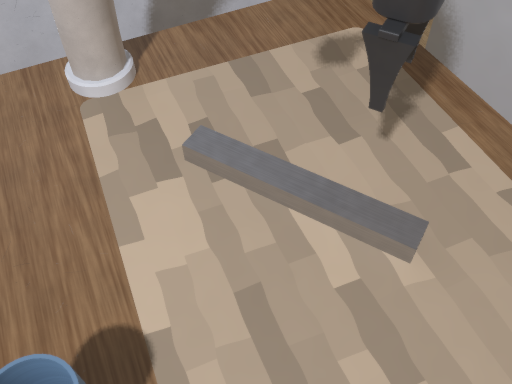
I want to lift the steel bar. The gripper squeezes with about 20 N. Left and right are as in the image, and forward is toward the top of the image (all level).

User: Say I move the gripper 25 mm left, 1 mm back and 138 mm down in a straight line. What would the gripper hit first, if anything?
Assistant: The steel bar
